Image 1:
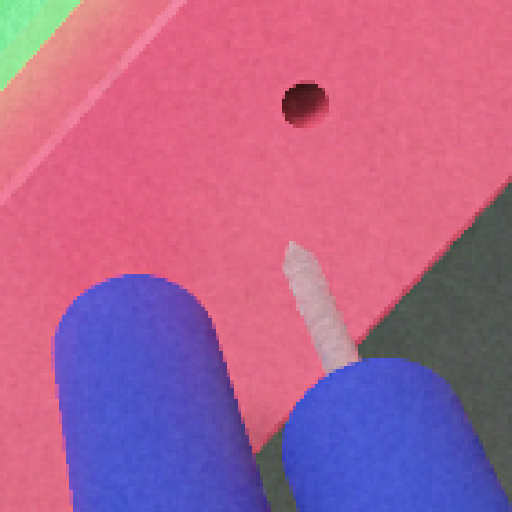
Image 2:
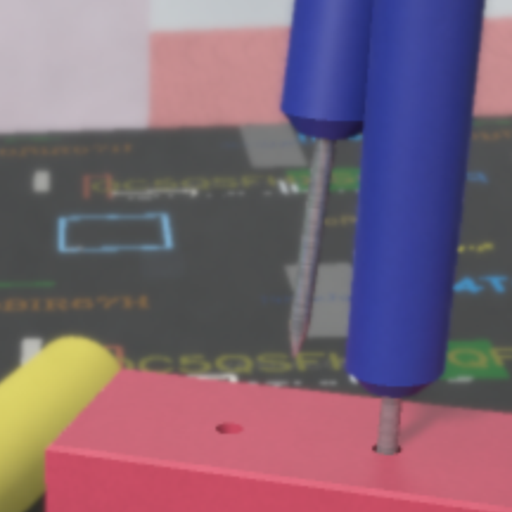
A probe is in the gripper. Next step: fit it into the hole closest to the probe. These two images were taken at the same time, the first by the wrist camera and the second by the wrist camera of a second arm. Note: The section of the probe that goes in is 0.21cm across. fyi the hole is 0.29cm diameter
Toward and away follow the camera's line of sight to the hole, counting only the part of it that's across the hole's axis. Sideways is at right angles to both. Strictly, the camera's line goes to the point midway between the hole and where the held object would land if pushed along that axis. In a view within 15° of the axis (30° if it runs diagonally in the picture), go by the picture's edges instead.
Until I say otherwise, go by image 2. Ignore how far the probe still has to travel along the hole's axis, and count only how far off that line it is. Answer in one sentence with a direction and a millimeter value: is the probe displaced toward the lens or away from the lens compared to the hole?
It is displaced 1 mm away from the lens.
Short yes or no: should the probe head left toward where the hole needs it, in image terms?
Yes
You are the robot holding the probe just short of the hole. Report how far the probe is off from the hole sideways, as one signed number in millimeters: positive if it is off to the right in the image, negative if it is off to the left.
+6 mm
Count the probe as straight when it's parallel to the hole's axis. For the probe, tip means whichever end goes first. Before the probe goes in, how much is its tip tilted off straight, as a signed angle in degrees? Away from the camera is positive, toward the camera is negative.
-6°
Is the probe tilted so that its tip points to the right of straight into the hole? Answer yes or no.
no
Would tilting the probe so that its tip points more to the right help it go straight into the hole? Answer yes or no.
yes
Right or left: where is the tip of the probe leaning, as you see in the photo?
left
